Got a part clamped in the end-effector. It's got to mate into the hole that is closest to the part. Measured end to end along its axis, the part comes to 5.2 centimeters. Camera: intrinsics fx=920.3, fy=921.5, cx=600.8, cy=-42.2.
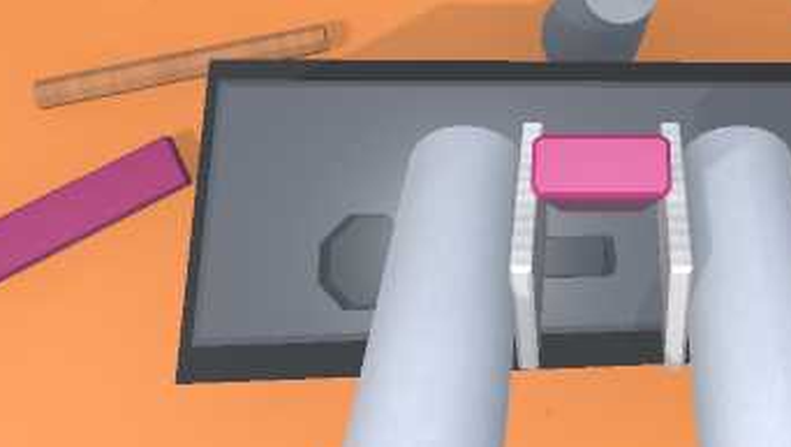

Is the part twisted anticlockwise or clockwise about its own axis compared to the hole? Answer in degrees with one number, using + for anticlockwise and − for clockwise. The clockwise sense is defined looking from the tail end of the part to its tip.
-1
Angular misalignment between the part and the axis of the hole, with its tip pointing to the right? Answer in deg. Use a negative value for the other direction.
8
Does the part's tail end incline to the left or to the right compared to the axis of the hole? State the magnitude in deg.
8° left
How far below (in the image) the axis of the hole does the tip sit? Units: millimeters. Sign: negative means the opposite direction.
-9.8
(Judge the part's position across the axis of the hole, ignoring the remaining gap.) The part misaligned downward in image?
No
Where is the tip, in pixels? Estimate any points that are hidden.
[601, 191]
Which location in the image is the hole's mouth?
[575, 256]
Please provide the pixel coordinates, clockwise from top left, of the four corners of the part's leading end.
[559, 174], [643, 174], [643, 208], [558, 208]
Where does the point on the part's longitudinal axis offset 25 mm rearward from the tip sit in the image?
[601, 181]
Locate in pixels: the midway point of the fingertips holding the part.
[601, 172]
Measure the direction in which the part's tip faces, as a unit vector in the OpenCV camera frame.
[0.00, 0.29, 0.96]
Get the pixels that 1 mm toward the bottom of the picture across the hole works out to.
5.8
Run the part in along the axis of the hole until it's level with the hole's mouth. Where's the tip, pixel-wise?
[576, 200]
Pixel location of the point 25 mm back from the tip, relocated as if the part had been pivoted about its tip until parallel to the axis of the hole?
[629, 180]
